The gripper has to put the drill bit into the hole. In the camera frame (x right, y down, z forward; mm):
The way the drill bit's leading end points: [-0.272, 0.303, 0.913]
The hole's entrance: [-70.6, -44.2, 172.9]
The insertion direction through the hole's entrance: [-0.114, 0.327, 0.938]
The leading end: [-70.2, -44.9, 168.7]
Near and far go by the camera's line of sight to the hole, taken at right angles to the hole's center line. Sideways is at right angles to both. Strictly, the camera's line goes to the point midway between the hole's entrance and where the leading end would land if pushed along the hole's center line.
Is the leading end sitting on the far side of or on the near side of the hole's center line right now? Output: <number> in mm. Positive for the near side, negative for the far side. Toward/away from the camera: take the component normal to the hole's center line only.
0.6
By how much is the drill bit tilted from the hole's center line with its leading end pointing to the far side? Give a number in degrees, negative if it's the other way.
5.1
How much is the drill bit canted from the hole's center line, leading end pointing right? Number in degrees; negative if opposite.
-7.7
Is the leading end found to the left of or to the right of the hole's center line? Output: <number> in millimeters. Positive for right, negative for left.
-0.4
